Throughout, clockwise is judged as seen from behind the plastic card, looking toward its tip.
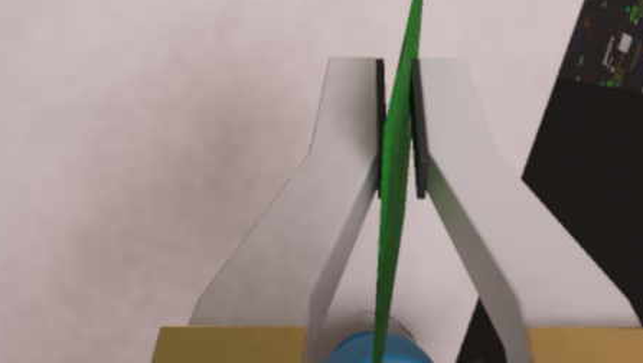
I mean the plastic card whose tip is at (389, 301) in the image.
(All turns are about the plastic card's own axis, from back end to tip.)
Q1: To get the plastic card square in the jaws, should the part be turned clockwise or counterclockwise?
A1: Counterclockwise
